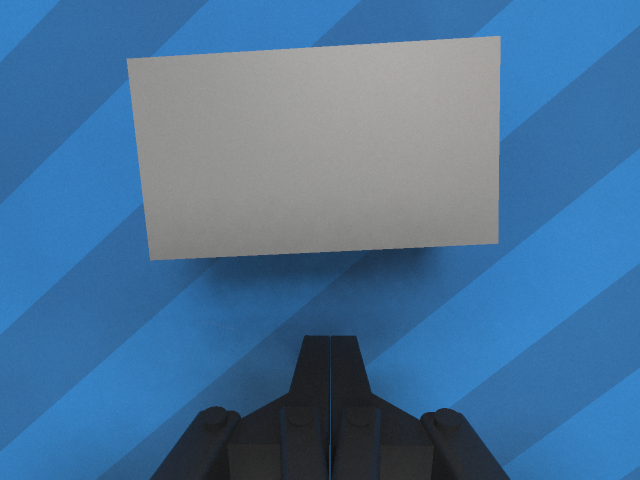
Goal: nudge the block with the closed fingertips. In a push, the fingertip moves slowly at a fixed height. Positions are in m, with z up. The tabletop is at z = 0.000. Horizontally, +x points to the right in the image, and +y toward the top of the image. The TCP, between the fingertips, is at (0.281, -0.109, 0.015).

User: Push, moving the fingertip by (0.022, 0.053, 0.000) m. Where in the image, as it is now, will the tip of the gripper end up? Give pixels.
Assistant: (426, 156)

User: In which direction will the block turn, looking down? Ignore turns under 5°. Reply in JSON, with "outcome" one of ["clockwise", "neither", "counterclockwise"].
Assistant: {"outcome": "counterclockwise"}
